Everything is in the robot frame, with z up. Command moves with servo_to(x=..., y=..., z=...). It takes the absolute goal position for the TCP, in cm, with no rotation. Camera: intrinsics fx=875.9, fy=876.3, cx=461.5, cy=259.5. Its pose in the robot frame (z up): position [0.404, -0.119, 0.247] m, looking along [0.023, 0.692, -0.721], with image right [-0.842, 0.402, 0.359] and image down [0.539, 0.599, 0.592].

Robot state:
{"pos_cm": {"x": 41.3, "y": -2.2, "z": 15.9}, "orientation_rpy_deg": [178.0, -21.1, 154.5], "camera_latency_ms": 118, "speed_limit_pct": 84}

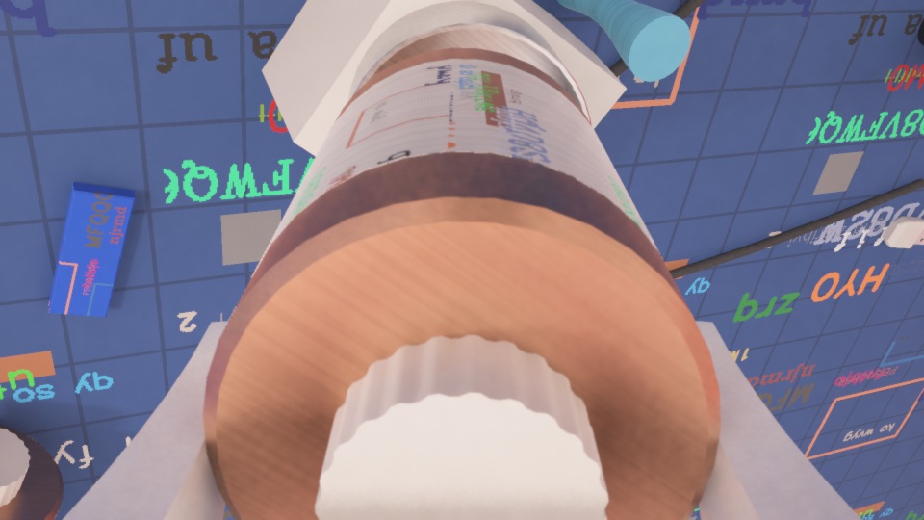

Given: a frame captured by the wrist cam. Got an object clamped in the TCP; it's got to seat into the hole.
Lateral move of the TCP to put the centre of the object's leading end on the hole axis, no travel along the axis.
servo_to(x=41.2, y=-1.7, z=16.1)
